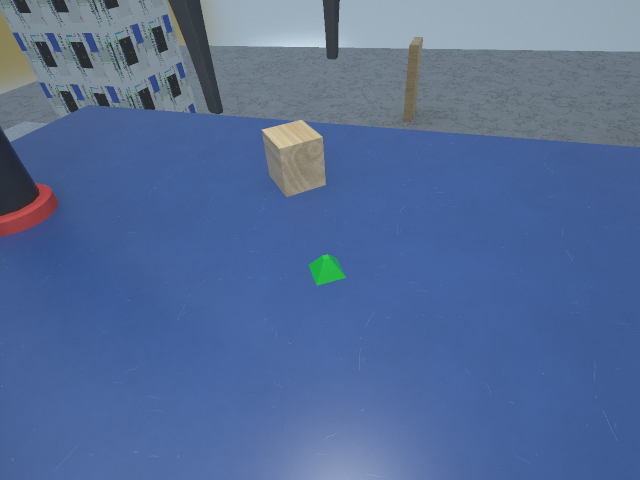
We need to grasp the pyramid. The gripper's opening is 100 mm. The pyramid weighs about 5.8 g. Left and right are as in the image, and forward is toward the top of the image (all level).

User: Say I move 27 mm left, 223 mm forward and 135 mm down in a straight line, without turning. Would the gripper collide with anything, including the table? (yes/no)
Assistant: no
